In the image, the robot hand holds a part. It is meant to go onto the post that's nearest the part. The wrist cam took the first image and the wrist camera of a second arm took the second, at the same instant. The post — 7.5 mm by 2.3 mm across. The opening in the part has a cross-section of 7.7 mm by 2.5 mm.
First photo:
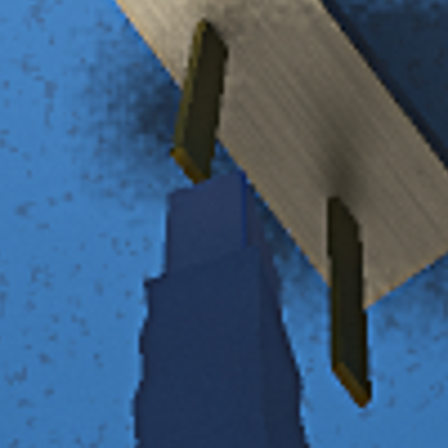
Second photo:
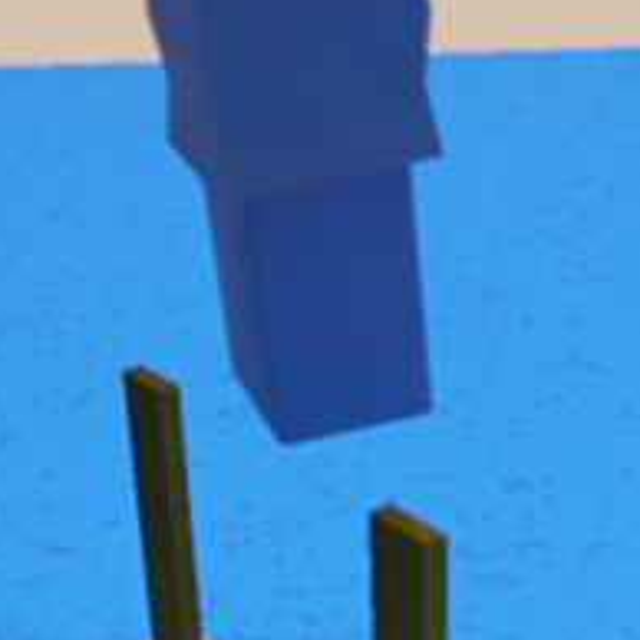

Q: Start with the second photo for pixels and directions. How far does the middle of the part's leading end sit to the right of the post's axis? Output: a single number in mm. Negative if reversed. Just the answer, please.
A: -5.8
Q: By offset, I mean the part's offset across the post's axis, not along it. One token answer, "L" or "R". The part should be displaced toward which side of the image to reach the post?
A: R
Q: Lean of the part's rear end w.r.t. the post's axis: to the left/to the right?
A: Left
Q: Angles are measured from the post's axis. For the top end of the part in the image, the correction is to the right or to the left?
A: right
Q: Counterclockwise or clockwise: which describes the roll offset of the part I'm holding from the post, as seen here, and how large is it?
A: Clockwise, 19°.
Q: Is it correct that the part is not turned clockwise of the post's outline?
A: No
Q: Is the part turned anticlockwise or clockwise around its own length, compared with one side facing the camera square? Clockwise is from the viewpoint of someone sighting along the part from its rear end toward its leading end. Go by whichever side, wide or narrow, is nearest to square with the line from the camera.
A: Anticlockwise
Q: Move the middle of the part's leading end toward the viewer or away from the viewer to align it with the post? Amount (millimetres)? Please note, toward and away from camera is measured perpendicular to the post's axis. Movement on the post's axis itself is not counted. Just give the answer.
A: Toward, 3.3 mm
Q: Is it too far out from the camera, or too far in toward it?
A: Too far out from the camera, 3.3 mm.
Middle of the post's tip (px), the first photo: [190, 169]
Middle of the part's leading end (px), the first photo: [223, 234]
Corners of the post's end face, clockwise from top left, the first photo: [169, 153], [181, 145], [210, 184], [198, 192]
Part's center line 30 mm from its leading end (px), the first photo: [223, 406]
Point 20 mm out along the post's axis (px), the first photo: [174, 261]
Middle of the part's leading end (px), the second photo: [328, 392]
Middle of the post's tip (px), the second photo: [406, 522]
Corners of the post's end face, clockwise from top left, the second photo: [367, 510], [390, 502], [447, 534], [424, 543]
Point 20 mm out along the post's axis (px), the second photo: [402, 273]
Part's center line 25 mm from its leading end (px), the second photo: [286, 57]
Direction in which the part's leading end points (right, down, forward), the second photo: [0.14, 0.84, 0.53]
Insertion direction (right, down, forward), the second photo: [0.06, 0.85, 0.53]
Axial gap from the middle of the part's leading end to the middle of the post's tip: 9.8 mm
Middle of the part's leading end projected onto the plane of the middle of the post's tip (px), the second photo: [333, 506]
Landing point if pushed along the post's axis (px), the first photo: [228, 190]
